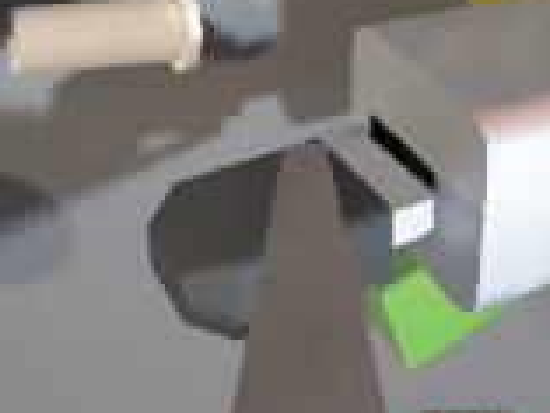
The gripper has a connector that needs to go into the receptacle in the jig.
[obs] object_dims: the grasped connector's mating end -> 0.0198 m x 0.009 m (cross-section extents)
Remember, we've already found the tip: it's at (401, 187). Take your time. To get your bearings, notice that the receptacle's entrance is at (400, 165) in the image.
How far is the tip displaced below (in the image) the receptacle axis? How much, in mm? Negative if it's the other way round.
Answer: 3.3
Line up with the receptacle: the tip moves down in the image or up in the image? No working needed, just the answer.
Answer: up
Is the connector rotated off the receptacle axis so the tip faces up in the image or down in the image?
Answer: up
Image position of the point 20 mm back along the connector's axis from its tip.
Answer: (291, 226)
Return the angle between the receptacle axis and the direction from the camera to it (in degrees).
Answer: 64
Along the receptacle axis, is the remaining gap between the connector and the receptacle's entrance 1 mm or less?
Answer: yes
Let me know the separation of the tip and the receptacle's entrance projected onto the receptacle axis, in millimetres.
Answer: 0.8
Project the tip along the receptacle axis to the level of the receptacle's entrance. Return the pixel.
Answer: (405, 185)
